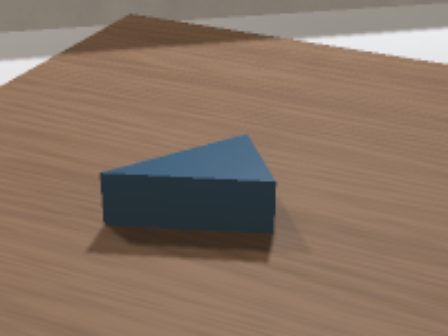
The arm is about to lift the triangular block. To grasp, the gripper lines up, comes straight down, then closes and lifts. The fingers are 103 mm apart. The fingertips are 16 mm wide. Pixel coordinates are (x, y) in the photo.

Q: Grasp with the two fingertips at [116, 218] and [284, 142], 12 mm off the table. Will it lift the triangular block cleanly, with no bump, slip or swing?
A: Yes.
